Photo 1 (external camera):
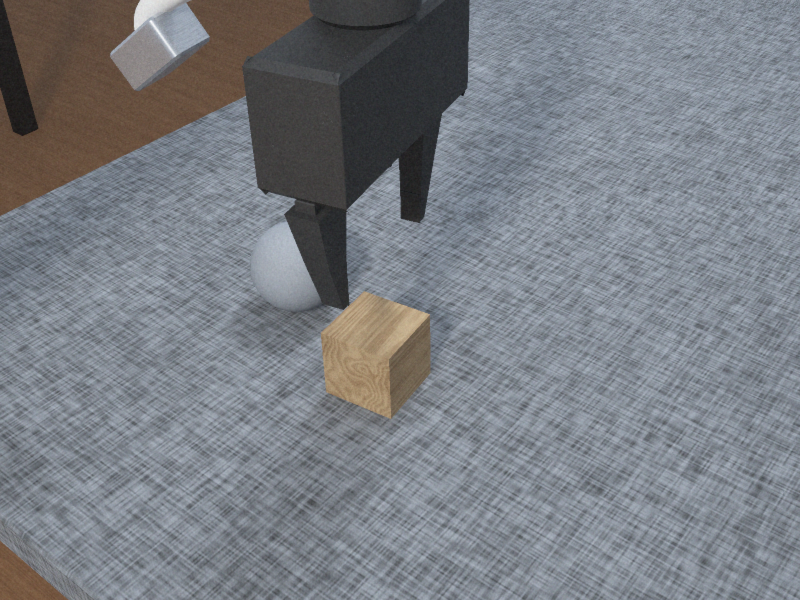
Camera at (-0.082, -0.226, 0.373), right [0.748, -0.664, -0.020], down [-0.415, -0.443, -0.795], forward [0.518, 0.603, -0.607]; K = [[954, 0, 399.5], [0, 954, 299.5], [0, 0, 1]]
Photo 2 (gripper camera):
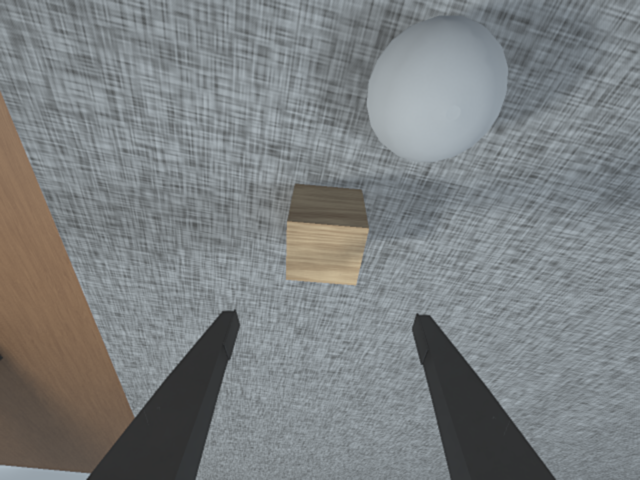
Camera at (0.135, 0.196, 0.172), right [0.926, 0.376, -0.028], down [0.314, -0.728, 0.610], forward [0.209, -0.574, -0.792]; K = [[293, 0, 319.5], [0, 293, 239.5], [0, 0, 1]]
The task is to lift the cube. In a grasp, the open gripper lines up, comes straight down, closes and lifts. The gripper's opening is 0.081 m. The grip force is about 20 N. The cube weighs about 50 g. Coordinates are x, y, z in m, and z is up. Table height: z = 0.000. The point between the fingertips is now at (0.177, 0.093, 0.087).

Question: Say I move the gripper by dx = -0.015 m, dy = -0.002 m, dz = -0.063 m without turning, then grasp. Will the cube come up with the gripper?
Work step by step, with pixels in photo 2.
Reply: Open fingertips: (238, 231) and (367, 233)
Their height above the table: 0.024 m
Way in: clear.
The fingers overlap it by 0.020 m from their tips.
Width at the pads: 0.043 m
Once gripped, the pads press on it head-on.
Weight: about 50 g
Center of mass: (324, 233), 0.002 m horizontally from the middle of where it's gripped
The pads can hold that.
Answer: Yes

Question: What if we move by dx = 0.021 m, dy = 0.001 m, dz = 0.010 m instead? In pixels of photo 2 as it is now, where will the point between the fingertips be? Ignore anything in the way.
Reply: (368, 348)

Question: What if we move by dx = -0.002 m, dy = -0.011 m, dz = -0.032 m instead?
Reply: (315, 282)

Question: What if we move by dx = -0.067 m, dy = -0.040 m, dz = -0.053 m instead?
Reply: (205, 260)
